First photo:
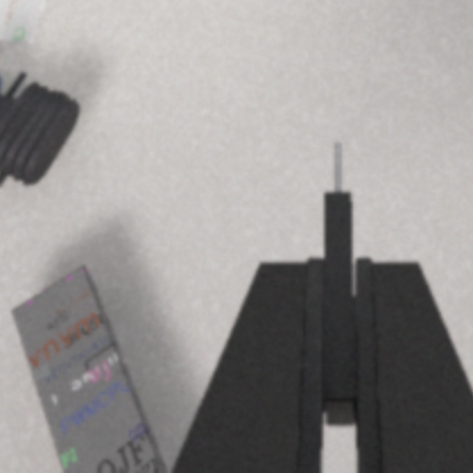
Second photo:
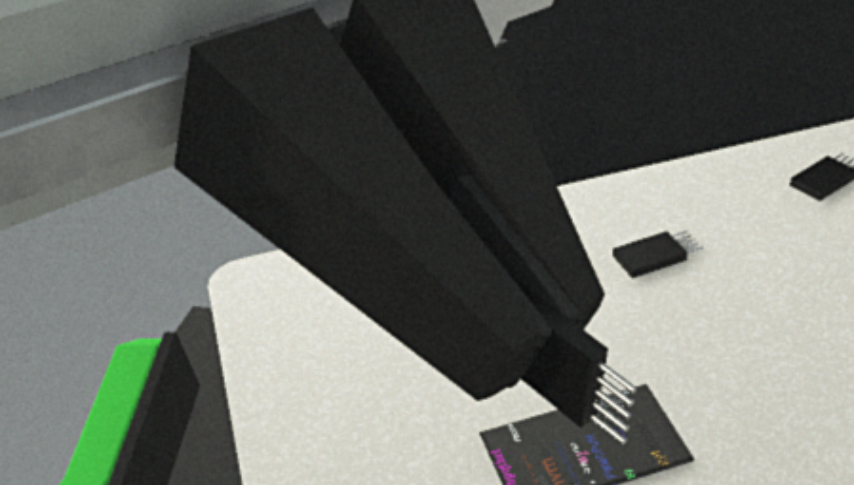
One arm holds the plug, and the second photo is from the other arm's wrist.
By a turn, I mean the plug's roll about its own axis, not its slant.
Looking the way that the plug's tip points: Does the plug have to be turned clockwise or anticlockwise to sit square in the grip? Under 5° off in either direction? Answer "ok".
ok

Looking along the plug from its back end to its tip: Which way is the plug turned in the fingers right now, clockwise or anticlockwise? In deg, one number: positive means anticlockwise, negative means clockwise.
+1

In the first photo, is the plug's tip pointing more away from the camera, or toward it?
Away
